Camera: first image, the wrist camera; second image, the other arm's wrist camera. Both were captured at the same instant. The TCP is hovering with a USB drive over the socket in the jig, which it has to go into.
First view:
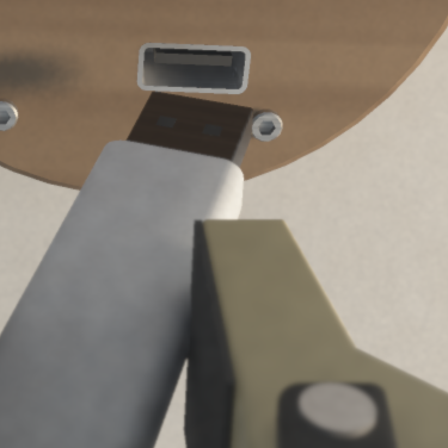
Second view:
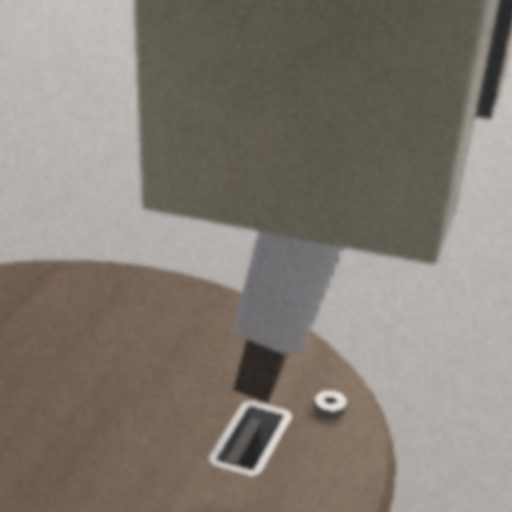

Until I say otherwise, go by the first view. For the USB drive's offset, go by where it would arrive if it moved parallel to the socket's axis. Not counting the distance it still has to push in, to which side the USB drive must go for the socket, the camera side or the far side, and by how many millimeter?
To the camera side, 1 mm.

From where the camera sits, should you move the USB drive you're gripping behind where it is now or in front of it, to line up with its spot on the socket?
In front

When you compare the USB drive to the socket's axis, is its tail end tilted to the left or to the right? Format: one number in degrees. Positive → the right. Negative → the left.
-22

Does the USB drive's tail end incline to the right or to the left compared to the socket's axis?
left

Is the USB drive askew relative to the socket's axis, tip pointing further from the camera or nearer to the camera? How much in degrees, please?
nearer, 6 degrees

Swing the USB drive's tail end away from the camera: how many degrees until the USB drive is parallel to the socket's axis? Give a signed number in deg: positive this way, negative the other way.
-6

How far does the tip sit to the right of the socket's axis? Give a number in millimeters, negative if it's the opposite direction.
0

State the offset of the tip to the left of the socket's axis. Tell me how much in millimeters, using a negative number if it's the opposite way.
0

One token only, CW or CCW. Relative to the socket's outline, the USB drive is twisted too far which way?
CCW

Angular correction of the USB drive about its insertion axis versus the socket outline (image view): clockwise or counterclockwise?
clockwise
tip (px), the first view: (201, 113)
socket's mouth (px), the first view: (193, 68)
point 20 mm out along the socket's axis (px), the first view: (210, 137)
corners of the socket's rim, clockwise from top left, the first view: (144, 47), (246, 51), (241, 89), (141, 85)
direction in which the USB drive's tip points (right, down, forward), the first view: [0.34, -0.57, 0.75]
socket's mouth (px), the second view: (251, 437)
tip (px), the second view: (266, 357)
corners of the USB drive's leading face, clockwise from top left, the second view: (265, 311), (301, 325), (267, 405), (231, 391)
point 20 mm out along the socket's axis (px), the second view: (265, 290)
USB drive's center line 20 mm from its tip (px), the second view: (302, 242)
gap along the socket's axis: 12 mm
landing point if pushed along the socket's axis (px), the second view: (257, 439)
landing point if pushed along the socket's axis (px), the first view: (192, 75)

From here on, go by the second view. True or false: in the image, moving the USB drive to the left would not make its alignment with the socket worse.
True

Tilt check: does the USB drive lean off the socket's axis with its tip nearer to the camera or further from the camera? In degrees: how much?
further, 22 degrees

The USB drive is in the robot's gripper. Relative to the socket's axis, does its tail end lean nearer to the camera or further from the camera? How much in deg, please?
nearer, 22 degrees

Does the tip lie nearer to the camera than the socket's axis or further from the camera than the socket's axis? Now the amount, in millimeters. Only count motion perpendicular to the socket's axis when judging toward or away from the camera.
0 mm

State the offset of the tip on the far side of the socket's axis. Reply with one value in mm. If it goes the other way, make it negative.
0
